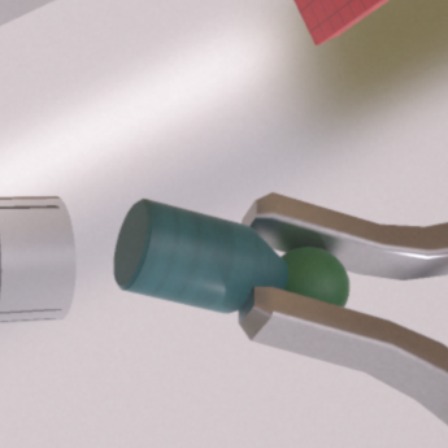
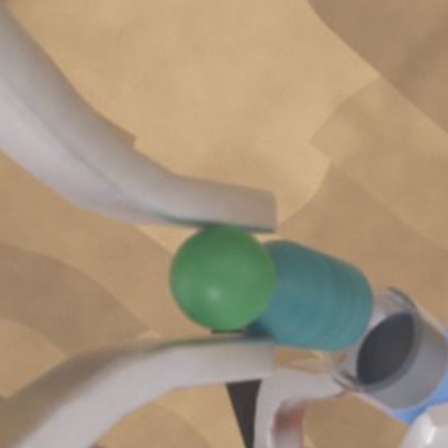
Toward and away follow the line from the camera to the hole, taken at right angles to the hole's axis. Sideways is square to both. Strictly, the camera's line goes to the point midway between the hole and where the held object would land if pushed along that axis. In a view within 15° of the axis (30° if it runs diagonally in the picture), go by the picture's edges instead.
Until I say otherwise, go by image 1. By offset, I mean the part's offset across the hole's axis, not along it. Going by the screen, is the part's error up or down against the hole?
The error is up on the screen.

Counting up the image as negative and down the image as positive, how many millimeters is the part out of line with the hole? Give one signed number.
-1.5 mm

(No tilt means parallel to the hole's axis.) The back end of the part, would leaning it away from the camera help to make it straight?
Yes

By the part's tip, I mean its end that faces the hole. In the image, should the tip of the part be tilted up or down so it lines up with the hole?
down

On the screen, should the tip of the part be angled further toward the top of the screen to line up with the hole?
No

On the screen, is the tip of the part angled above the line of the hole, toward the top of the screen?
Yes
